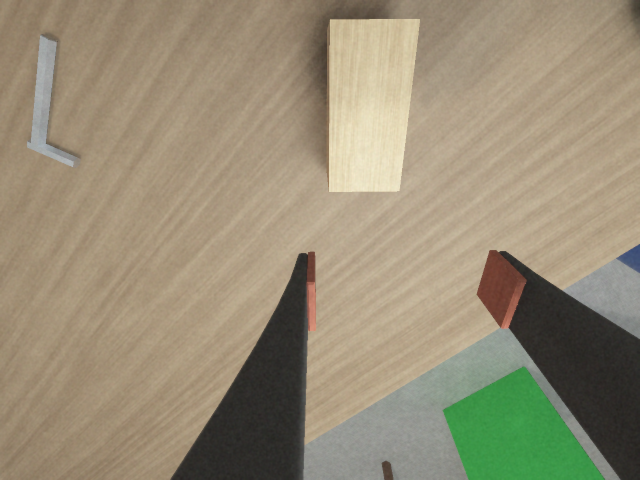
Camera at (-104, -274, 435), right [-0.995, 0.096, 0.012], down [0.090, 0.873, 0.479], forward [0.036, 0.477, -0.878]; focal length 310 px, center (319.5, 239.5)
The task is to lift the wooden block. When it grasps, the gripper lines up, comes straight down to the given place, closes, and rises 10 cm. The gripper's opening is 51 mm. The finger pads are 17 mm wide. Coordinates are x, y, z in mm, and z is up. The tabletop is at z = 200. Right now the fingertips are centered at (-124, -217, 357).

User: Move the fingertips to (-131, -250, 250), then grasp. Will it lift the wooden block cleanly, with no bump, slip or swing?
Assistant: No.

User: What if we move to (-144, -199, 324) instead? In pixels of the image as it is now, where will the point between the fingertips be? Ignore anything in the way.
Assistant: (426, 261)

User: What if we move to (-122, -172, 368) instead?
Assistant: (397, 399)
